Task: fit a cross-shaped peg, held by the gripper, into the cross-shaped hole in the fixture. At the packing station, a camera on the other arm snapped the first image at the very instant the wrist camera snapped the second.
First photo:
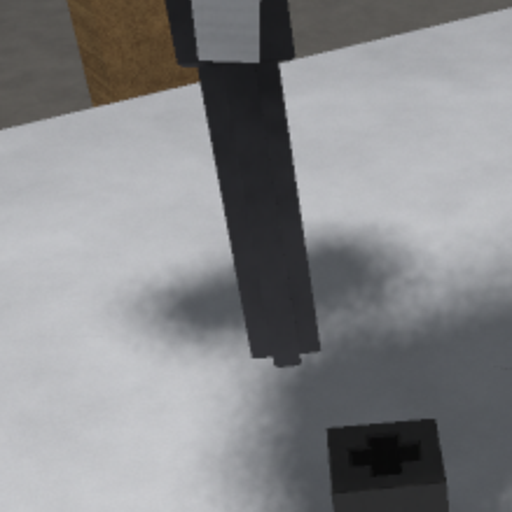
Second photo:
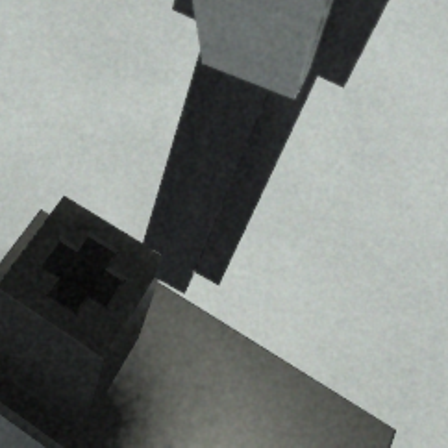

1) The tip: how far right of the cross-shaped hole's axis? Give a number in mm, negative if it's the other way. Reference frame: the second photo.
+17.0
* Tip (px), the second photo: [185, 253]
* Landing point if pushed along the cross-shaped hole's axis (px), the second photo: [159, 322]
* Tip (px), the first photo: [286, 351]
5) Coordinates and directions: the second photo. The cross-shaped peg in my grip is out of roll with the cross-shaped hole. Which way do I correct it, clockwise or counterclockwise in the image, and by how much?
Clockwise, by 3°.
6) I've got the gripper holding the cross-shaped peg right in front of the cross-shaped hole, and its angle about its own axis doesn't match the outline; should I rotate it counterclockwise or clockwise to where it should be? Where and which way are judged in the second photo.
Rotate it 3° clockwise.
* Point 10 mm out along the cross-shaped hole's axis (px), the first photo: [380, 416]
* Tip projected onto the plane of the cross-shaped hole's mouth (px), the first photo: [304, 460]
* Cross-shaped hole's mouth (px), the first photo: [385, 453]
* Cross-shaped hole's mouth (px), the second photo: [82, 271]
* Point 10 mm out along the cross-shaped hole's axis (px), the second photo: [87, 247]
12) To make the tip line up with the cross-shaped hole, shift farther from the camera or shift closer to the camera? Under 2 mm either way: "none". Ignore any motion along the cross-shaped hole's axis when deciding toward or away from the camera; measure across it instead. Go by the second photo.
Farther
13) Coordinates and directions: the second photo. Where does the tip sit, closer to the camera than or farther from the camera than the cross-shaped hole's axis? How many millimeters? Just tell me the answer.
Closer, 4.9 mm
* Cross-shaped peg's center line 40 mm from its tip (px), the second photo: [239, 113]
